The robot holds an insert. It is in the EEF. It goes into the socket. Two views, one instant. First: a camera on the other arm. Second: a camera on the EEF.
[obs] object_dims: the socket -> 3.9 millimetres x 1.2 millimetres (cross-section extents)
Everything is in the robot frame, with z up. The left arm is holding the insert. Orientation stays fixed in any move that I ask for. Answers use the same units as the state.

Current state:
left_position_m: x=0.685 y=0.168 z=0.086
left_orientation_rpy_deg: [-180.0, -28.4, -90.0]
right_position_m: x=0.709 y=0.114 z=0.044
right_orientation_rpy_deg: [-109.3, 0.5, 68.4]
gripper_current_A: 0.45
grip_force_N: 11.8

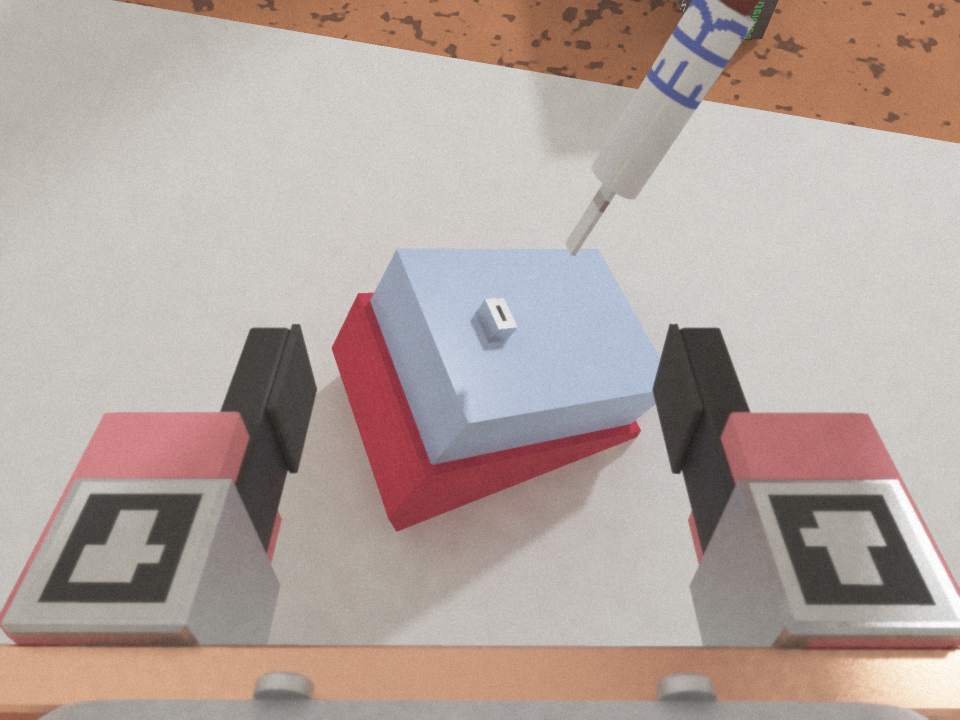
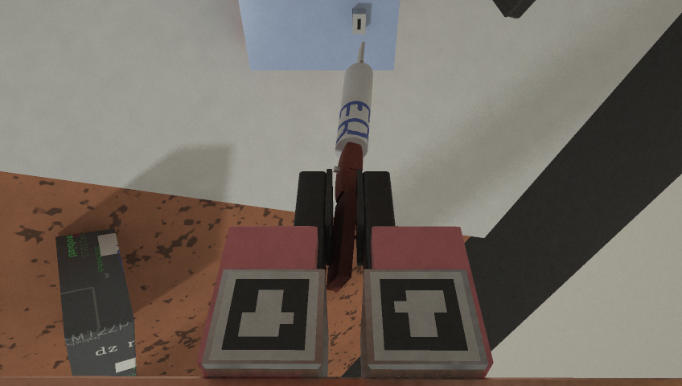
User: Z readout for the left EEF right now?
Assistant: 0.086
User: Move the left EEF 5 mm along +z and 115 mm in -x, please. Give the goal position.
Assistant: x=0.570 y=0.168 z=0.091
